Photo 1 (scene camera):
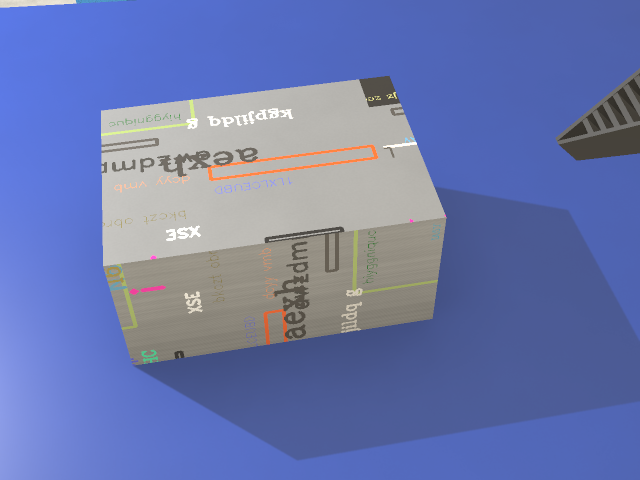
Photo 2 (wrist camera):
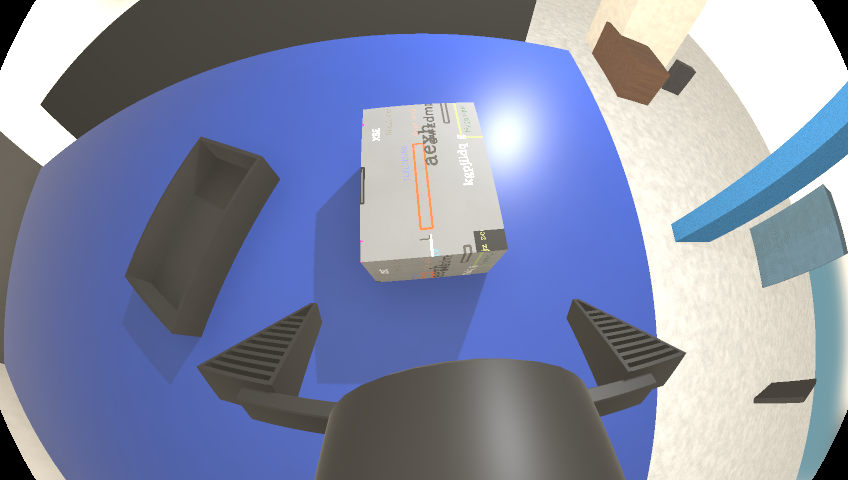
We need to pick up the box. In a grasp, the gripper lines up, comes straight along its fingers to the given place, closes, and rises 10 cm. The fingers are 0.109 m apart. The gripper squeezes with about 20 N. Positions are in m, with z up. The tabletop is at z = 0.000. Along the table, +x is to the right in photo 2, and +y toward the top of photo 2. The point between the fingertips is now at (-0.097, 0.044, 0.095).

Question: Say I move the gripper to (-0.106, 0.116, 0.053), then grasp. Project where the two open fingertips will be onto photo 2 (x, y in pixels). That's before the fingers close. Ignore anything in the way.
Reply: (340, 204) and (509, 204)

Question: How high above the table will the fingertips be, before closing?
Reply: 0.053 m

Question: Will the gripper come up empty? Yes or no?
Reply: No

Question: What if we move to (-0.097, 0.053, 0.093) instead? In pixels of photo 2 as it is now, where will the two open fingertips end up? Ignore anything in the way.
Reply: (323, 293) and (565, 289)

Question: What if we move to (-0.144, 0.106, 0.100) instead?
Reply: (251, 186) and (462, 178)

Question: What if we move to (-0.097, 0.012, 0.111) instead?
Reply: (302, 394) and (591, 384)

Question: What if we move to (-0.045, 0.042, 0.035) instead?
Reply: (436, 327) and (592, 316)

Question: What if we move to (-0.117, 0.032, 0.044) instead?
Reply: (317, 339) and (499, 340)

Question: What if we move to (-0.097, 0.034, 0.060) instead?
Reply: (341, 337) and (541, 333)

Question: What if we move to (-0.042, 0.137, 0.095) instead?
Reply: (444, 134) and (615, 149)

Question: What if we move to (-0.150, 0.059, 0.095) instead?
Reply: (228, 274) and (452, 279)
